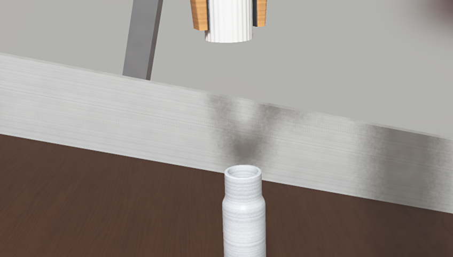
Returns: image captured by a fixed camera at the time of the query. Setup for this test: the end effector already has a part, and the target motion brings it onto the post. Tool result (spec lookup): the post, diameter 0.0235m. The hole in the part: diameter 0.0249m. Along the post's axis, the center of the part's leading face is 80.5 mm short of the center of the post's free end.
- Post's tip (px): (242, 171)
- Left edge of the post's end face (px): (225, 171)
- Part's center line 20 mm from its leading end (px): (227, 5)
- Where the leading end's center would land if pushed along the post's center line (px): (232, 161)
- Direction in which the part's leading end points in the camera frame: [0.03, 0.95, 0.31]
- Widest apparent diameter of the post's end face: 36 px
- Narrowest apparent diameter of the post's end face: 13 px

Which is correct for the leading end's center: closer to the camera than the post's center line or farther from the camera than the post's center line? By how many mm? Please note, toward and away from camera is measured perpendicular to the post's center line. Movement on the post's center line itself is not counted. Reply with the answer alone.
Farther, 17.4 mm

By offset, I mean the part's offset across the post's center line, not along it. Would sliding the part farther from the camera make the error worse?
Yes

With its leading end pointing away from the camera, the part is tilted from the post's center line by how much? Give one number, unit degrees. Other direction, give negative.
+1

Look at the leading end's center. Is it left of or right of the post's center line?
Left

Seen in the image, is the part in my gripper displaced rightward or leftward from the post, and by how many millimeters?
Leftward, 6.4 mm
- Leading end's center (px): (228, 38)
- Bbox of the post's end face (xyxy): [225, 164, 260, 178]
